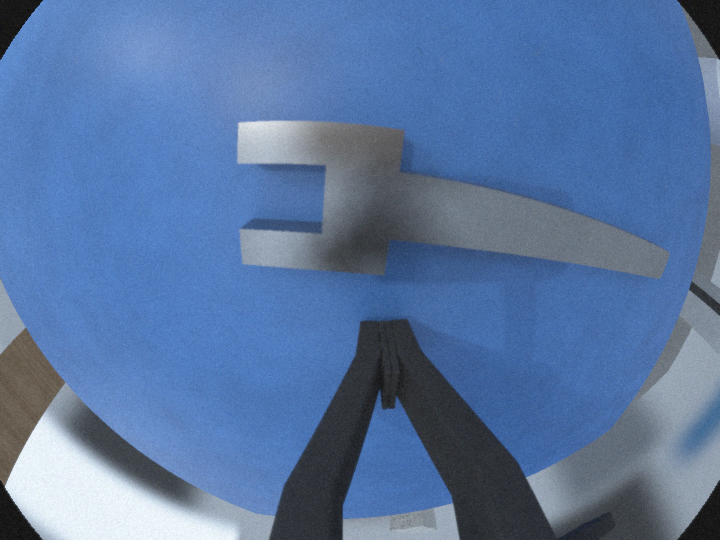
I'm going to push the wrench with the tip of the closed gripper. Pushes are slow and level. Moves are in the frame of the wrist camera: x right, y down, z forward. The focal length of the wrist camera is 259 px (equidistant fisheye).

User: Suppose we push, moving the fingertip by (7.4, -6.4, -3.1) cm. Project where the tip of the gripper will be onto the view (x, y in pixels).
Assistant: (572, 182)

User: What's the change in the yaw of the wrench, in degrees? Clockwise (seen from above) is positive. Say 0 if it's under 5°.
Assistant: 11
